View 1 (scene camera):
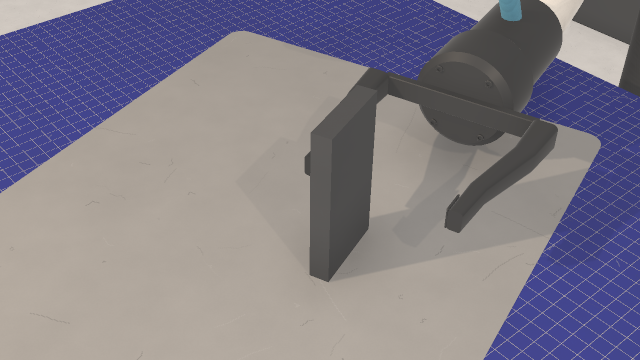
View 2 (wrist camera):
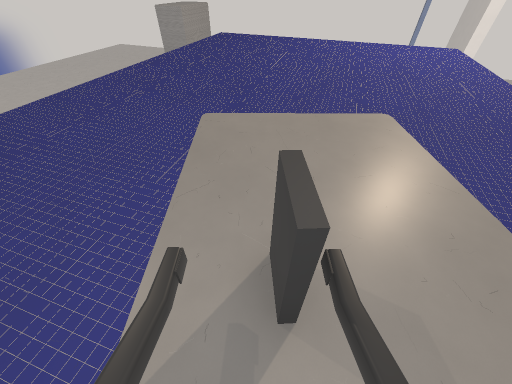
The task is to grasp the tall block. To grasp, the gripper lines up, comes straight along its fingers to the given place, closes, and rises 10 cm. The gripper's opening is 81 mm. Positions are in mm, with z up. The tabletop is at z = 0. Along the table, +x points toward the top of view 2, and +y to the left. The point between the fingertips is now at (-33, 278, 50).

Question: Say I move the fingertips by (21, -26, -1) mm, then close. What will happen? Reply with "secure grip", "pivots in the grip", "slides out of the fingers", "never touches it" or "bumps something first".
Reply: secure grip

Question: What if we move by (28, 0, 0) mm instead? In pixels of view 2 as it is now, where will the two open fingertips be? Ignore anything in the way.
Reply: (194, 218) and (314, 219)
